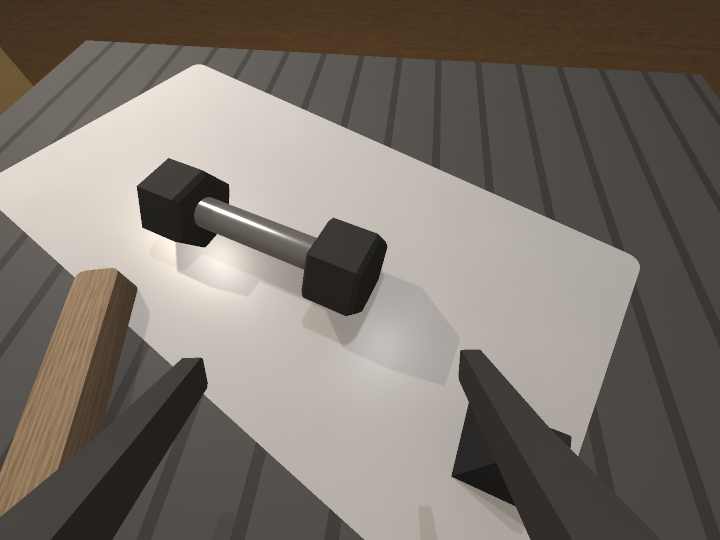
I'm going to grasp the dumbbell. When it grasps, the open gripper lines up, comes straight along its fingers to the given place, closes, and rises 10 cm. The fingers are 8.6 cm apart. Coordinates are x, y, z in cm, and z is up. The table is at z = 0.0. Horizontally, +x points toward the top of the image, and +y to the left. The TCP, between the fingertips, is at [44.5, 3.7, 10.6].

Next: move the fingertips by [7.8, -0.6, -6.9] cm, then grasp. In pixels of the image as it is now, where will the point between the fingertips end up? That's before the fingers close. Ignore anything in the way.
[356, 274]

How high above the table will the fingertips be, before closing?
3.7 cm

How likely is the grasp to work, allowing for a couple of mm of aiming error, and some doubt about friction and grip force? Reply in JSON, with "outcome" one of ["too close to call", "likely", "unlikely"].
{"outcome": "unlikely"}

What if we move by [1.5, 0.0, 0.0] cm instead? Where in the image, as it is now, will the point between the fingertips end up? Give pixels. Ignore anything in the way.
[334, 325]
